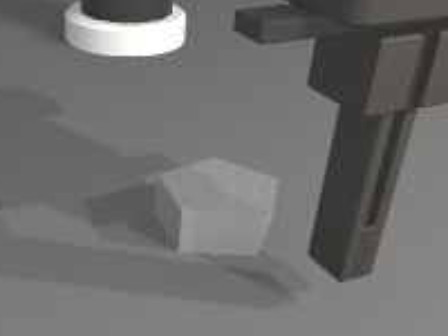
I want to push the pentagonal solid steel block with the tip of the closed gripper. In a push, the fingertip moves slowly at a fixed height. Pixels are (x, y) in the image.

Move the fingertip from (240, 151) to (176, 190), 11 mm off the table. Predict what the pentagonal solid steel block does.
It slides, and turns counterclockwise by about 45° (seen from above).
